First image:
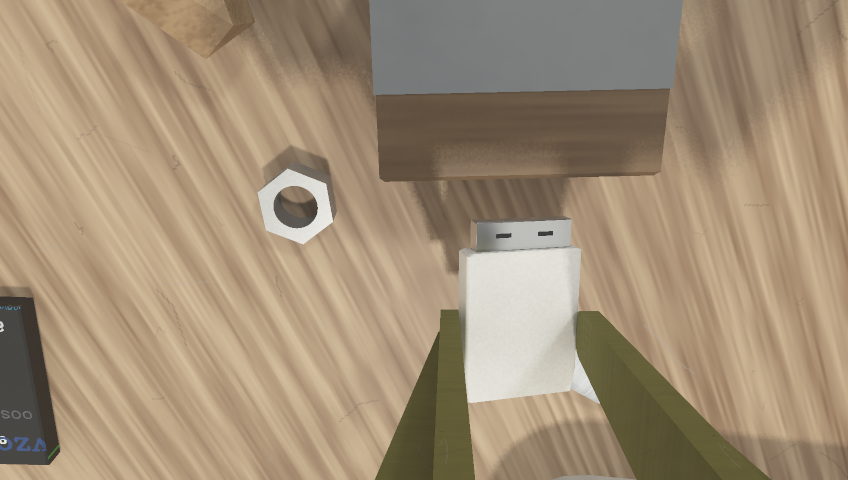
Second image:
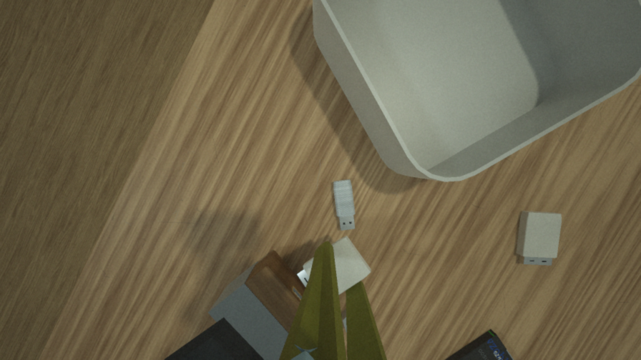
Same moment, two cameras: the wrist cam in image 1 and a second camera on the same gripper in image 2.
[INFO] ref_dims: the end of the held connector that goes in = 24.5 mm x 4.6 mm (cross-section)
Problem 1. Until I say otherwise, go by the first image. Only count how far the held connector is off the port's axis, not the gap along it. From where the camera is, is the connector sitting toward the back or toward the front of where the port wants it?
front
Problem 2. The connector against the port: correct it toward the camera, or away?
away
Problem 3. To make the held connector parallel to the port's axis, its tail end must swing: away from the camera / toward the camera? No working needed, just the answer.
away
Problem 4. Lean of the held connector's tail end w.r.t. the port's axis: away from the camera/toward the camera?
toward
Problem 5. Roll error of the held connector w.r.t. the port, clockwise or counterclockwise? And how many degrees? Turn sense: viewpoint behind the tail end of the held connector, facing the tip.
clockwise, 13 deg
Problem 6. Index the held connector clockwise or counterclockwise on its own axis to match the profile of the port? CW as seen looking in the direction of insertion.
counterclockwise
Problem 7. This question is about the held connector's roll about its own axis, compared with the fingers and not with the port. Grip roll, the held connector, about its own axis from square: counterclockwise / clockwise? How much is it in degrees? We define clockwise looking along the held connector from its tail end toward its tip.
clockwise, 16 deg
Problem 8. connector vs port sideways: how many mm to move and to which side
9 mm, left
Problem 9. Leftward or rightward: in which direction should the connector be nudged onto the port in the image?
Leftward
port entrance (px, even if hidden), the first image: (485, 172)
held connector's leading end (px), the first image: (521, 219)
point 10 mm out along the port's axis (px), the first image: (484, 211)
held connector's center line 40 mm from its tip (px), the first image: (516, 371)
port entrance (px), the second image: (304, 301)
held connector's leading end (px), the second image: (307, 287)
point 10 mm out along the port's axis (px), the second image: (314, 293)
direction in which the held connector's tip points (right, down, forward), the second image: [-0.78, 0.60, 0.16]
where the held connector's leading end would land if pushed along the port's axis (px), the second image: (296, 296)
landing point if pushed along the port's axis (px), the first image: (523, 176)
